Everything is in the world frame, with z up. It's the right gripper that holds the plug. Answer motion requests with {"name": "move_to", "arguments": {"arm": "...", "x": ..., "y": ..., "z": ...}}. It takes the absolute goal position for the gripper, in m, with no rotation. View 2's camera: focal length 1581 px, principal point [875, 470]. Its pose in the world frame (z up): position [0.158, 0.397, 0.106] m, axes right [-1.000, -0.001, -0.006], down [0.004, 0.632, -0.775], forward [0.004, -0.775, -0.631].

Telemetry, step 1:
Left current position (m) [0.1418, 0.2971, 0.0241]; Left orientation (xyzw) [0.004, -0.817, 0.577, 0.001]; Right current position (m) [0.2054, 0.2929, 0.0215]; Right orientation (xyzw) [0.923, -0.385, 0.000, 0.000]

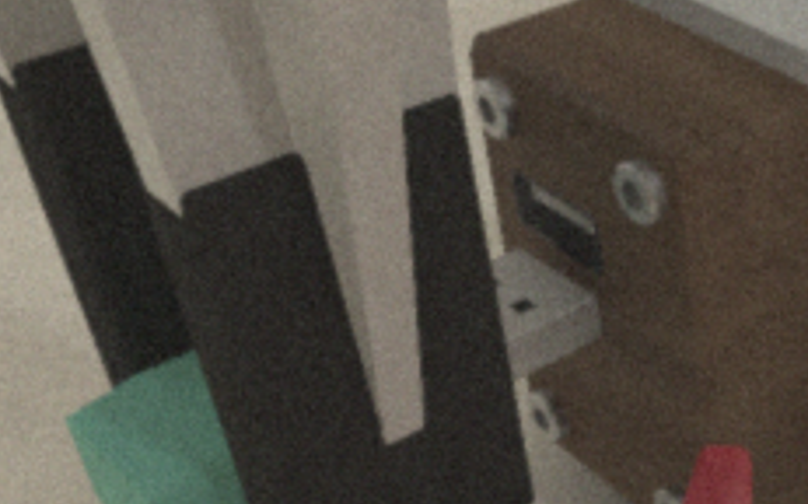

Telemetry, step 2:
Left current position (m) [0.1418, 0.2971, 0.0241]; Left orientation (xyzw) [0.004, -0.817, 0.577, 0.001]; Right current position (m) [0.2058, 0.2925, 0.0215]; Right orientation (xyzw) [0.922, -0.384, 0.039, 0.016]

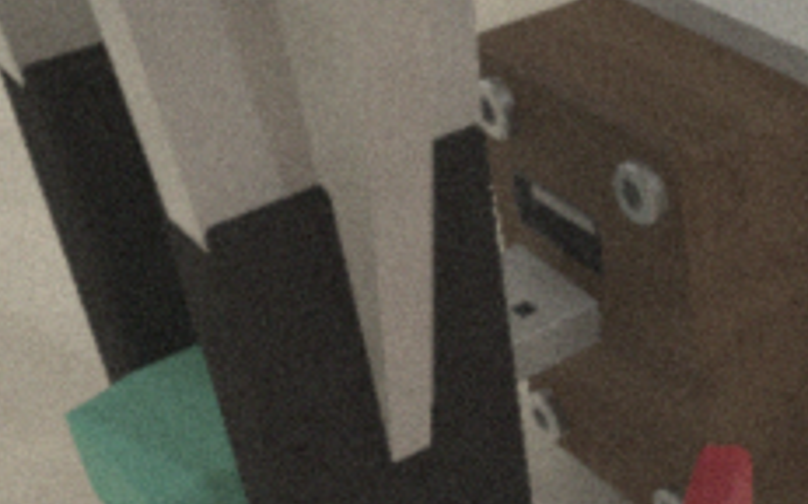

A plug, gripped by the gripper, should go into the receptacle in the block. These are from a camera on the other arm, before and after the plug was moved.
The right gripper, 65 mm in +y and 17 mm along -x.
{"name": "move_to", "arguments": {"arm": "right", "x": 0.1888, "y": 0.3575, "z": 0.0215}}
